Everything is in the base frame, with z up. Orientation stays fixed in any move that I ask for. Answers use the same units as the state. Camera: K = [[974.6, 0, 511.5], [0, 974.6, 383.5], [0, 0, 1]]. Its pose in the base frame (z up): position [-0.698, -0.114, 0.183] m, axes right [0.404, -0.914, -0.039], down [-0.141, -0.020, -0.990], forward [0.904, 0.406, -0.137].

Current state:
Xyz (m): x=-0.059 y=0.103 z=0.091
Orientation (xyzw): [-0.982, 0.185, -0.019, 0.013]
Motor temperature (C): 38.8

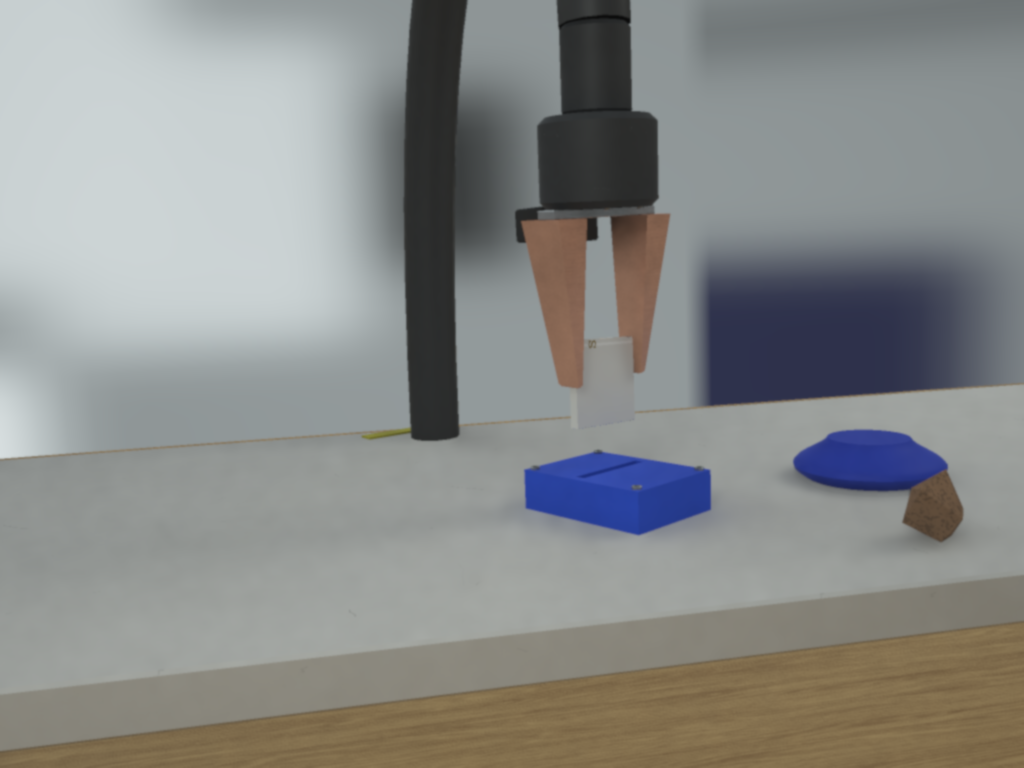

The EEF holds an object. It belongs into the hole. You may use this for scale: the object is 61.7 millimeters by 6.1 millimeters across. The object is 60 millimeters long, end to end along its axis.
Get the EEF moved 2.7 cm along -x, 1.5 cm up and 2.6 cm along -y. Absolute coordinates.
x=-0.086 y=0.077 z=0.106
